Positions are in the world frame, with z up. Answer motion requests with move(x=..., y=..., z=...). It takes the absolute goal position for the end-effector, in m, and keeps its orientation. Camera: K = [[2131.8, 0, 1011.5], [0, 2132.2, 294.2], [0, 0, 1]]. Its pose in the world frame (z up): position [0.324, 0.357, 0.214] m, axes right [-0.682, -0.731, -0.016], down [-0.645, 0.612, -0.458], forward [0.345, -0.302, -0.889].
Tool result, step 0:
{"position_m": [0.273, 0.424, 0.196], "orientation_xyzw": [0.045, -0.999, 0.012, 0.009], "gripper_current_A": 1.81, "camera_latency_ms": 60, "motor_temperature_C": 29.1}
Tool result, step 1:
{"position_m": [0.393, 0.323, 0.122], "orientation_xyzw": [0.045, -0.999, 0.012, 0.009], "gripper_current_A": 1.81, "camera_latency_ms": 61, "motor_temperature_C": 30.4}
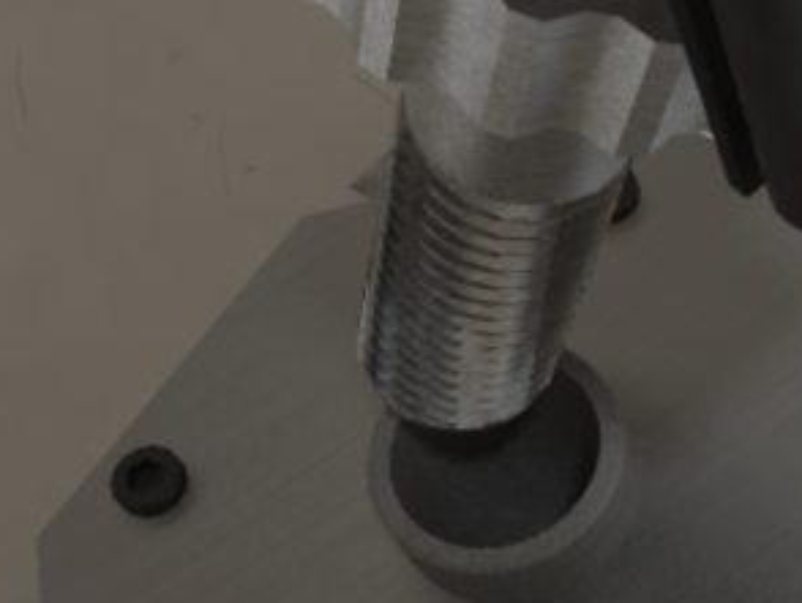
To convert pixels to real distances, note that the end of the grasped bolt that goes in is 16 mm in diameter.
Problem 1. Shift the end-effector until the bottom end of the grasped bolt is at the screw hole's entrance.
move(x=0.385, y=0.326, z=0.119)
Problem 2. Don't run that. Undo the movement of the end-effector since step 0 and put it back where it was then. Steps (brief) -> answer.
Now at [0.393, 0.323, 0.122]
Move by [-0.120, 0.101, 0.074]
x: 0.393 - 0.120 = 0.273
y: 0.323 + 0.101 = 0.424
z: 0.122 + 0.074 = 0.196
=> move(x=0.273, y=0.424, z=0.196)
